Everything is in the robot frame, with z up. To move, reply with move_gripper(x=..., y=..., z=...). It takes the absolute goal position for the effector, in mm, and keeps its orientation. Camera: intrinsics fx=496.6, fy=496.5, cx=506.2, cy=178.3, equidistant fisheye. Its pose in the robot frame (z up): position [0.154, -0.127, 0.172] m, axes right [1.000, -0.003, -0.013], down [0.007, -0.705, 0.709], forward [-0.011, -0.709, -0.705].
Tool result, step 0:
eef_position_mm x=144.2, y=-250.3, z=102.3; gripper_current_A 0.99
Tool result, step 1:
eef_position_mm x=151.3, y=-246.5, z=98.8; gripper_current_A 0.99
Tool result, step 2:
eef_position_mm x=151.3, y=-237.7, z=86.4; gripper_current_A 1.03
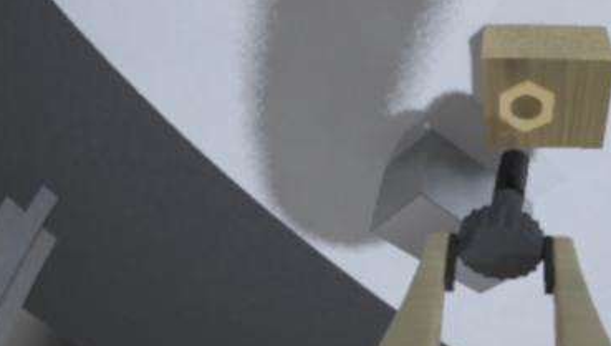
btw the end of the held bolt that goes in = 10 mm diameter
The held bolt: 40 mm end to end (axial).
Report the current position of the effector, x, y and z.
x=151.3, y=-237.7, z=86.4

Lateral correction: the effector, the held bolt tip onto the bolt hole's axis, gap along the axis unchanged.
move_gripper(x=155.4, y=-235.9, z=86.4)

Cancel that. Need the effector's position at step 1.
x=151.3, y=-246.5, z=98.8
